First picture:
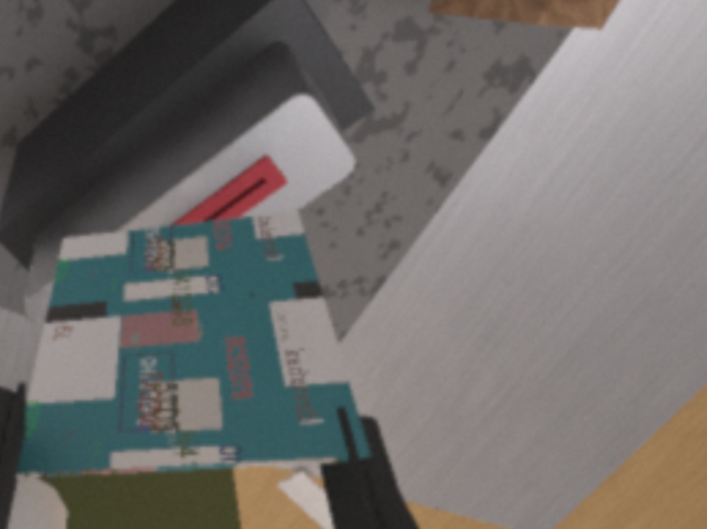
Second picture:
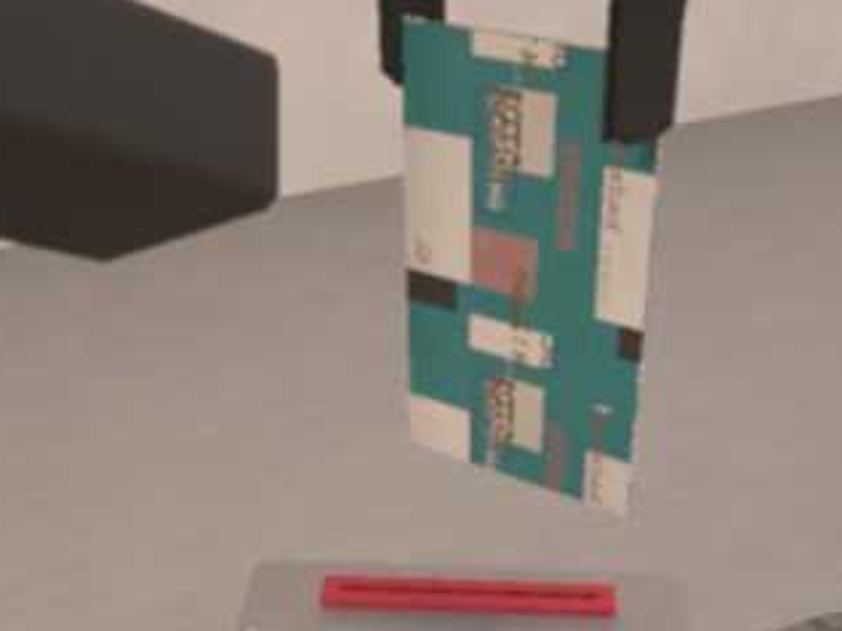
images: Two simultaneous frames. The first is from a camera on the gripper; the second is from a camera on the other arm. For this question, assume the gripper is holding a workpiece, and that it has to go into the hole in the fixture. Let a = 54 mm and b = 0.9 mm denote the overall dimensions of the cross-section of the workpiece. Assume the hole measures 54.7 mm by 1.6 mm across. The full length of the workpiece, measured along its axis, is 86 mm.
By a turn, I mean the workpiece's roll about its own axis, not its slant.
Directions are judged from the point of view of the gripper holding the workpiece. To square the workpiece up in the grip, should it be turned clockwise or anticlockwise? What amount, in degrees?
clockwise, 11°
